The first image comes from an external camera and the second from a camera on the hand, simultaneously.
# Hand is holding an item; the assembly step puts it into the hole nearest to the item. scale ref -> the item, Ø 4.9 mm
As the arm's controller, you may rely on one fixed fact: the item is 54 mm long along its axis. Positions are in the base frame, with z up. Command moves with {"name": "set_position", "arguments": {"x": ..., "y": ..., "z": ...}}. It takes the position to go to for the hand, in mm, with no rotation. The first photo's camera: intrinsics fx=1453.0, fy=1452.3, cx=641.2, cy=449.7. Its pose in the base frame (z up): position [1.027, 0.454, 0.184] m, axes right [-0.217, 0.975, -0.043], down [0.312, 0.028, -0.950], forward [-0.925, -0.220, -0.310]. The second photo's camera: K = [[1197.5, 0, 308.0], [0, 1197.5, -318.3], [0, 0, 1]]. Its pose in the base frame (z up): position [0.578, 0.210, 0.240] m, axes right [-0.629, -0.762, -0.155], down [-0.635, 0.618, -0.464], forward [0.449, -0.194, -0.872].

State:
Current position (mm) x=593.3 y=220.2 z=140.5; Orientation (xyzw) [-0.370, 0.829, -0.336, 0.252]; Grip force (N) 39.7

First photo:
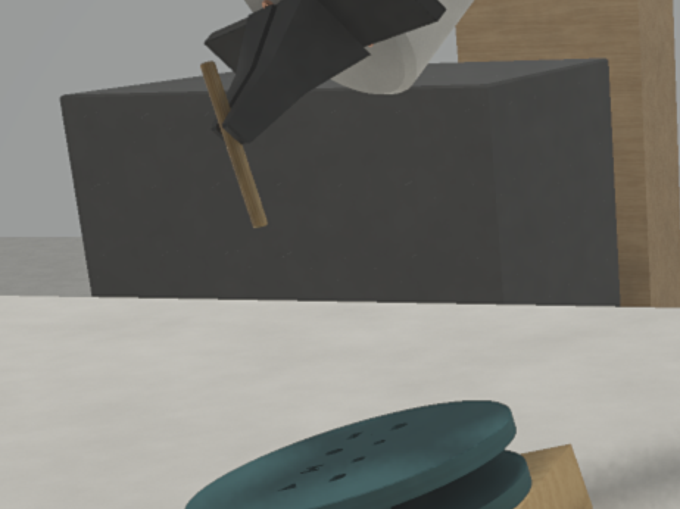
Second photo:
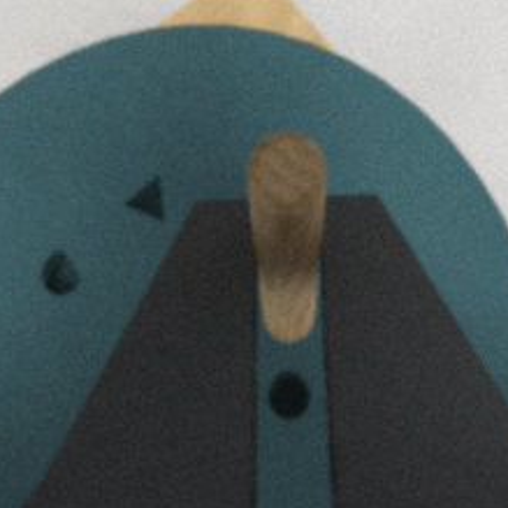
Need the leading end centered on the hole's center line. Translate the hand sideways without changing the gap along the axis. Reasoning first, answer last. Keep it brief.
Now at x=593.3 y=220.2 z=140.5
Move by x=0.6 y=-0.3 z=-0.1
x: 593.3 + 0.6 = 593.9
y: 220.2 - 0.3 = 219.9
z: 140.5 - 0.1 = 140.4
Final answer: {"name": "set_position", "arguments": {"x": 593.9, "y": 219.9, "z": 140.4}}
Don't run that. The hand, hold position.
{"name": "set_position", "arguments": {"x": 593.3, "y": 220.2, "z": 140.5}}
